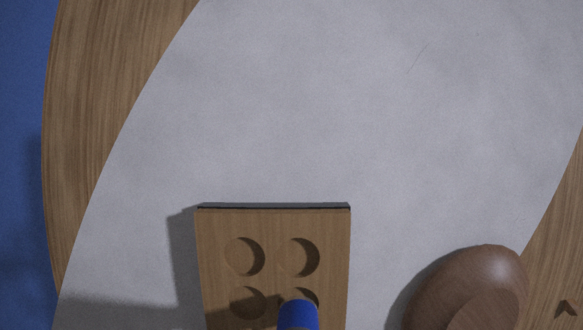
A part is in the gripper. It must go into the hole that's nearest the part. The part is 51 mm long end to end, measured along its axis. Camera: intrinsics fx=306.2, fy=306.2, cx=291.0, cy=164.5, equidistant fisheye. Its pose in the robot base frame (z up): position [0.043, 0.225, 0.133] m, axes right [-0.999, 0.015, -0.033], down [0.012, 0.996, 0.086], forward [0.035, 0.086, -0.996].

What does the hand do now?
It's lined up and straight, so guide it straight in.

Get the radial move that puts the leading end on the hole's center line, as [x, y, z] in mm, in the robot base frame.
[0.1, 0.6, 0.0]

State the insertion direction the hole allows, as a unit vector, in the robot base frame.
[0.00, 0.00, -1.00]

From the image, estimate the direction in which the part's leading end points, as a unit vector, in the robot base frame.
[0.00, 0.00, -1.00]

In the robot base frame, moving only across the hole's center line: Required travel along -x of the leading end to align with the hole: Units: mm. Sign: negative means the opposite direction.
-0.1
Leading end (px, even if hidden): (298, 309)
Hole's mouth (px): (298, 304)
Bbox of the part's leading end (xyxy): [283, 297, 313, 321]
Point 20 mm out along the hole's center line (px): (297, 324)
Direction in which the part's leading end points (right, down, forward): [0.03, -0.09, 1.00]
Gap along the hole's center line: 6.3 mm
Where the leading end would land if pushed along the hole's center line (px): (298, 303)
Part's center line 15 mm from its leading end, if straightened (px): (297, 325)
